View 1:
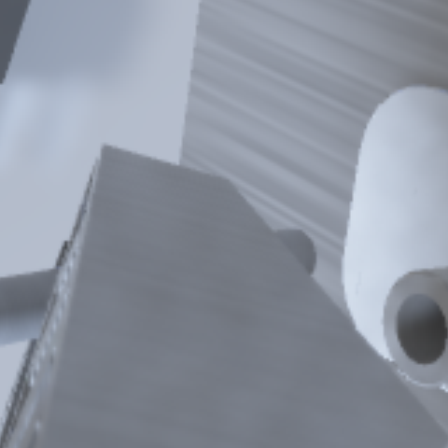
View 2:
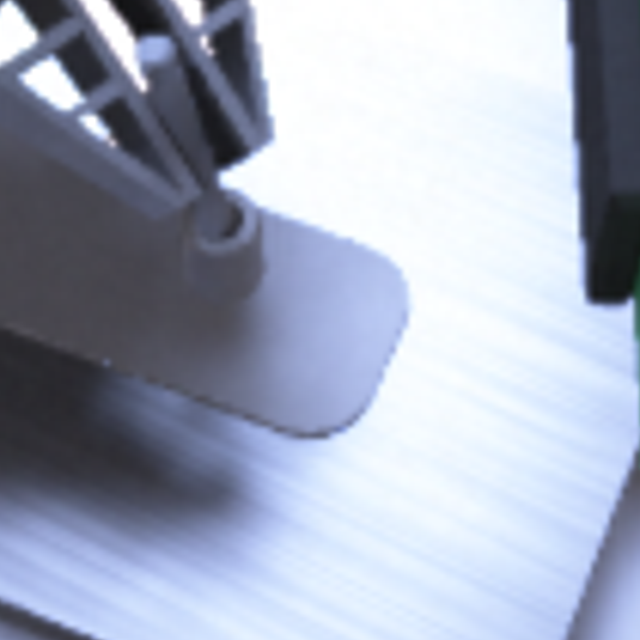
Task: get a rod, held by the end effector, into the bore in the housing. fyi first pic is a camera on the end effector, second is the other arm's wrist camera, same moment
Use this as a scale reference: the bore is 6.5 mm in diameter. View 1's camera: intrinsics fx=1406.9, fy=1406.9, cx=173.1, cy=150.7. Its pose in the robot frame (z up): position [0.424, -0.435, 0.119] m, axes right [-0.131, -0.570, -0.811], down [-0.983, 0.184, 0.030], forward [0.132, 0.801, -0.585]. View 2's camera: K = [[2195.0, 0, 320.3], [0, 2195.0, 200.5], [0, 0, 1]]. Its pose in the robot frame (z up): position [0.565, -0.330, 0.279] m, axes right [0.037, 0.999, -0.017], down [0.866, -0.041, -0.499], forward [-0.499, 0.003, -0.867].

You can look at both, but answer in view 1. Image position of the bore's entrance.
[421, 329]

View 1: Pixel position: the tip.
[299, 254]

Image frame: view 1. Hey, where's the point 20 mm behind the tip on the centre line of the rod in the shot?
[129, 286]

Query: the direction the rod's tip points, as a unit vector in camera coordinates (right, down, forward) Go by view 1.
[0.71, -0.07, 0.70]

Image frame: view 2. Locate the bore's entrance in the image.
[219, 219]

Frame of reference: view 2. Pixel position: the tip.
[216, 223]

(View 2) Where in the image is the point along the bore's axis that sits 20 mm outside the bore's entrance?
[210, 140]

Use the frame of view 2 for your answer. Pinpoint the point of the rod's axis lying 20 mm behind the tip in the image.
[182, 131]

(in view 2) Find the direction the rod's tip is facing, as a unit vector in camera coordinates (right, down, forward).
[0.16, 0.55, 0.82]

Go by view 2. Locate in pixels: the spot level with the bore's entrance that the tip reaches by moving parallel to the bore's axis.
[222, 272]

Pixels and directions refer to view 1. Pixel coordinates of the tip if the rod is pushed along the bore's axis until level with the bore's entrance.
[406, 244]

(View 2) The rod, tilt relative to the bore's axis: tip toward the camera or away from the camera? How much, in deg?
5° toward

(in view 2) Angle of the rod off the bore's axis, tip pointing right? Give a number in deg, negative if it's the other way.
8

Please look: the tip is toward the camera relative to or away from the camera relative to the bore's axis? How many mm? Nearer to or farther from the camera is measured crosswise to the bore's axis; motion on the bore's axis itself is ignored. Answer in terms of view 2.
7.8 mm toward
